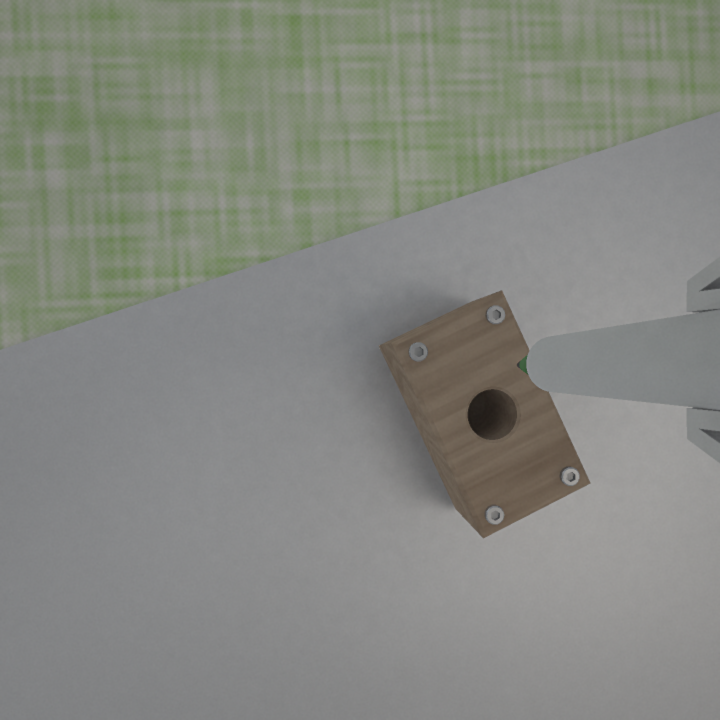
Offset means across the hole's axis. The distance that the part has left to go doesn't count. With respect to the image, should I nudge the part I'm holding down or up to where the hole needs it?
down

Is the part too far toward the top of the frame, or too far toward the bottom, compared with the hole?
Too far toward the top

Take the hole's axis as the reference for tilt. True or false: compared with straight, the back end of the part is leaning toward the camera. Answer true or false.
true

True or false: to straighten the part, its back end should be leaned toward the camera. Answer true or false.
false

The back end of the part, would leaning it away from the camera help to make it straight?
Yes

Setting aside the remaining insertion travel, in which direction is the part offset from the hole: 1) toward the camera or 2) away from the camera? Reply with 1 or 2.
1

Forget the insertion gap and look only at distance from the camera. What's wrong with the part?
Too close to the camera.

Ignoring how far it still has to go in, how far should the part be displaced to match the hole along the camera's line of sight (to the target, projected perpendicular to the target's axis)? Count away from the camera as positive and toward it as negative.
+4.3 mm
